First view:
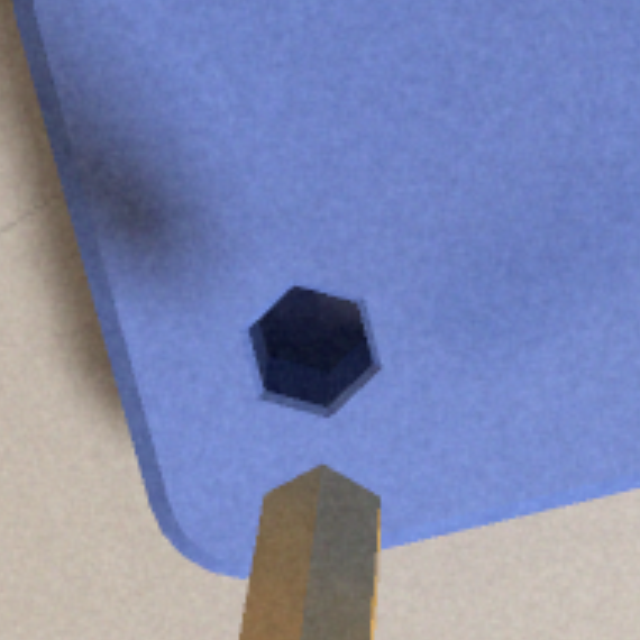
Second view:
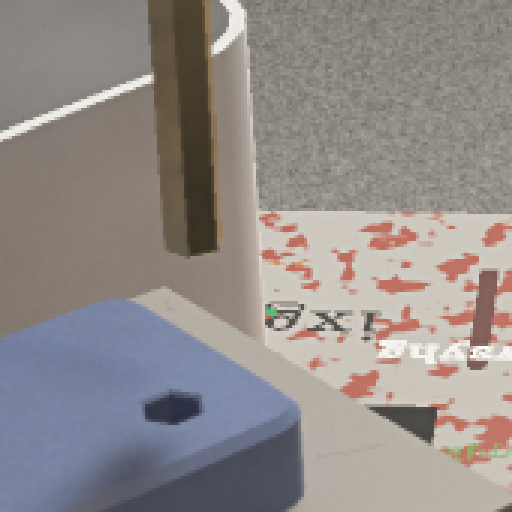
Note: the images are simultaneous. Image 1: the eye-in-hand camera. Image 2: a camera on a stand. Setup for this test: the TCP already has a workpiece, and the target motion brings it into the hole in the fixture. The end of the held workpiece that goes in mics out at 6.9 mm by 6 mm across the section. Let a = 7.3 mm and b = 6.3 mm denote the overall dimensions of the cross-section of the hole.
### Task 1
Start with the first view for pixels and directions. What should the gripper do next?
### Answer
Turn the workpiece 15° counterclockwise, as seen from its back end. Move the workpiece 0.9 mm left and 4.5 mm up in the image. Then push it straight in.
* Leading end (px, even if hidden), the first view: [322, 525]
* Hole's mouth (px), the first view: [310, 348]
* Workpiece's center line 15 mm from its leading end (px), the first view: [310, 620]
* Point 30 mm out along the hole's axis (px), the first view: [300, 503]
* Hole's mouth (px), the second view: [171, 406]
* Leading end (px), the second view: [193, 245]
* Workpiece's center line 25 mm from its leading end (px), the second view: [180, 33]
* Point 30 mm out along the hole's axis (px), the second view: [149, 164]
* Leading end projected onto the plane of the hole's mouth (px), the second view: [205, 393]
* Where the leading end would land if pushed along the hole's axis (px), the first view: [326, 427]
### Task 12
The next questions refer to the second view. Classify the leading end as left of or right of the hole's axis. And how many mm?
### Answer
Right, 4.0 mm
